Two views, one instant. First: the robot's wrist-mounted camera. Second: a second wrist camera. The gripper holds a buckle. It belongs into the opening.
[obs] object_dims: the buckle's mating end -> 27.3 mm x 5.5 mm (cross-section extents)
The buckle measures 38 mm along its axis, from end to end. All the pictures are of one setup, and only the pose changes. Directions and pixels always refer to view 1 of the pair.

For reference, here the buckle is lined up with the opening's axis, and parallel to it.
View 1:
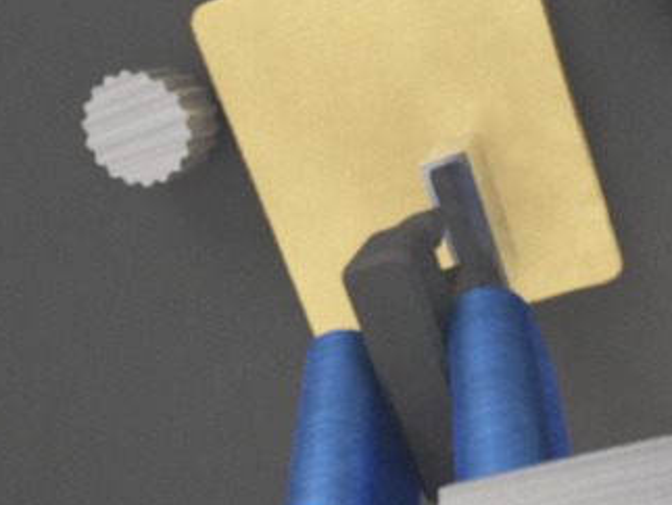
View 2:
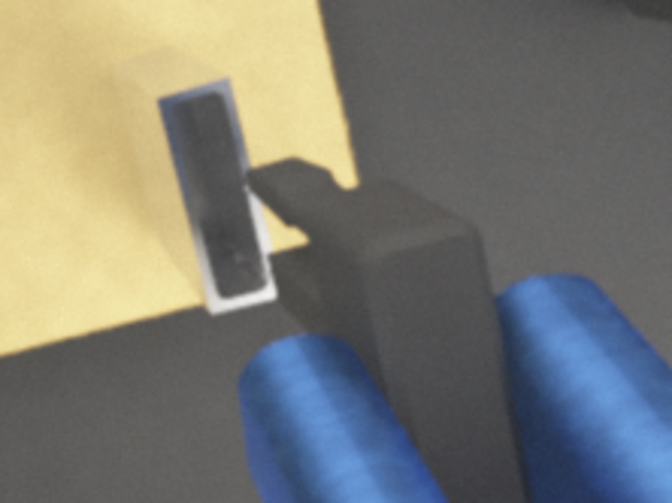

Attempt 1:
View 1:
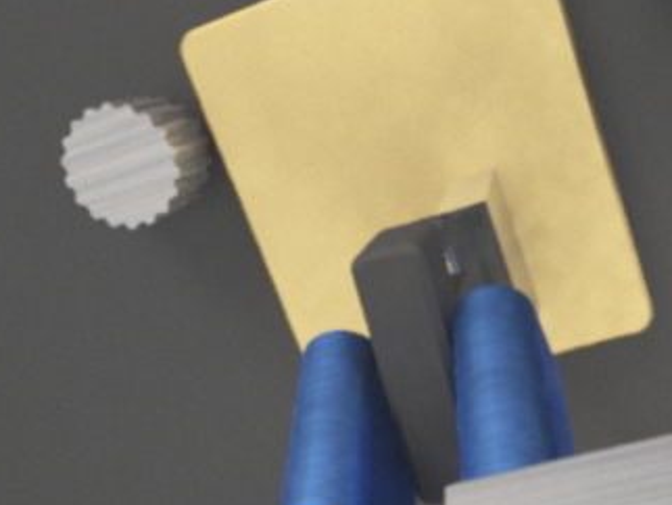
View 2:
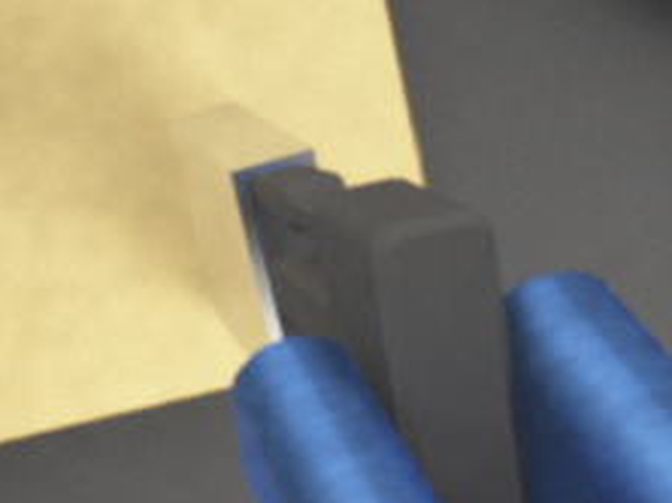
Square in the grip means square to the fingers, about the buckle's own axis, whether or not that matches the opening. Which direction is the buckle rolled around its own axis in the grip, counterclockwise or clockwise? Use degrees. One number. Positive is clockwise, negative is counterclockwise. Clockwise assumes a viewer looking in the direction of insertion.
4
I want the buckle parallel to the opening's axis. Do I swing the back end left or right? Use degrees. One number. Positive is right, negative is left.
1
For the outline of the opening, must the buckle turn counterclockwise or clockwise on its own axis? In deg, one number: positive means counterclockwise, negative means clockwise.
4
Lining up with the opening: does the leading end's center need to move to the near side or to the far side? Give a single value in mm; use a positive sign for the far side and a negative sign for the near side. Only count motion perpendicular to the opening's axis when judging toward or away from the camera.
3.3
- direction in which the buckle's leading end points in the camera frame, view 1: [0.17, -0.24, 0.96]

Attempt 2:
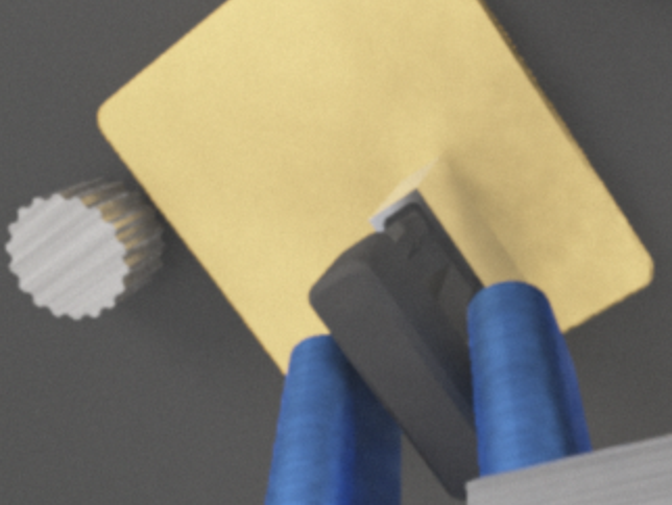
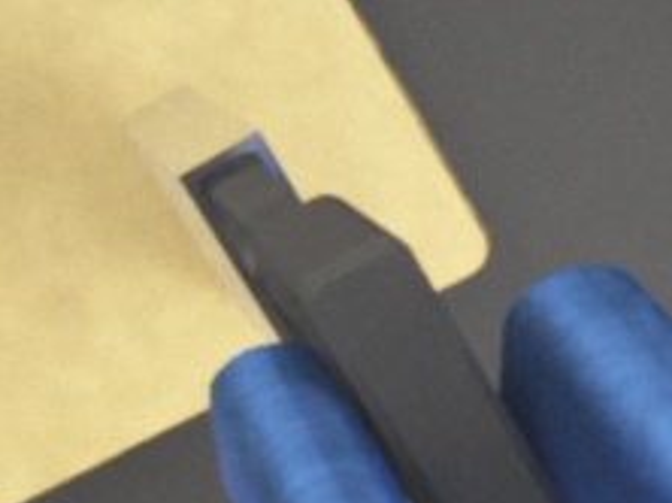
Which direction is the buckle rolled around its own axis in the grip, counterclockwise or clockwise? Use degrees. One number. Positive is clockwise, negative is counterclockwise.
-16
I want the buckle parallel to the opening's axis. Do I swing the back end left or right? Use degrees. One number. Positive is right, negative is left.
0
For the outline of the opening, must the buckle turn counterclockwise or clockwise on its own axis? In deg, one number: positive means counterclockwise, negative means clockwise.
0
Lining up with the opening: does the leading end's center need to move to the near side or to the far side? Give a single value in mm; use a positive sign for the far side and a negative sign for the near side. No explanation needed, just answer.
0.2
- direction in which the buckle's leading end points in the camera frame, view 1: [0.16, -0.29, 0.94]
